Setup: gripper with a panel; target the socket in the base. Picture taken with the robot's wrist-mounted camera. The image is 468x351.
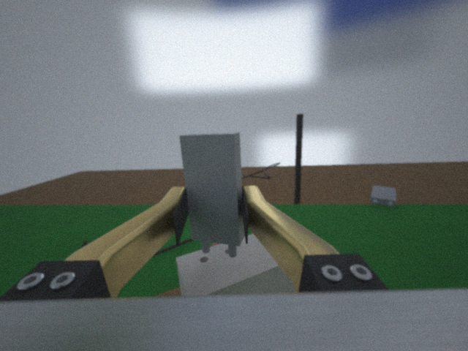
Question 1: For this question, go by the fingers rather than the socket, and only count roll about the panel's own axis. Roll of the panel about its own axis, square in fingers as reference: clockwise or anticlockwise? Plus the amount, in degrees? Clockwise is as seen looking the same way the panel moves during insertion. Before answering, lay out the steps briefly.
Across its tip, its midline runs from (202, 250) to (236, 256)
Square in the fingers, that would run from (201, 254) to (237, 252)
So it's rolled about 19° clockwise
Final answer: 19° clockwise
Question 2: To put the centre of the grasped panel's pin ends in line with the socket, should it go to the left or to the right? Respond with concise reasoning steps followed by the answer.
Tip at (219, 253), socket at (216, 255)
Gap along the axis ≈ 7.5 mm
Pushed straight in, it lands at (220, 263)
Its miss has a component of 2.6 px to the right
Scale that way ≈ 1.54 px/mm
Offset = 2.6 / 1.54 = 1.7 mm
Final answer: left
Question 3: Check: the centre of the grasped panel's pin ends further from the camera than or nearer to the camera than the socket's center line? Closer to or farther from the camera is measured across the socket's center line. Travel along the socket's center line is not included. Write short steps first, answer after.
Tip at (219, 253), socket at (216, 255)
Gap along the axis ≈ 7.5 mm
Pushed straight in, it lands at (220, 263)
Its miss has a component of 8.8 px nearer to the camera
Scale that way ≈ 0.99 px/mm
Offset = 8.8 / 0.99 = 8.9 mm
Final answer: nearer
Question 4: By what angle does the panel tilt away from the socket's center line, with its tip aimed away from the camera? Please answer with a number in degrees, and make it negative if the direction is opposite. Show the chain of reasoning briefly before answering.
Tip at (219, 253)
50 mm back along its center line: (212, 176)
If it were straight, that would be at (212, 176)
The difference has a component of 0.0 px further from the camera
At about 0.46 px/mm, that's 0.0 / 0.46 = 0.0 mm
Its rear end leans asin(0.0 / 50) = 0° that way
Final answer: 0
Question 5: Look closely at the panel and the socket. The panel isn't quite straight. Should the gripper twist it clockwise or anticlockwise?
anticlockwise
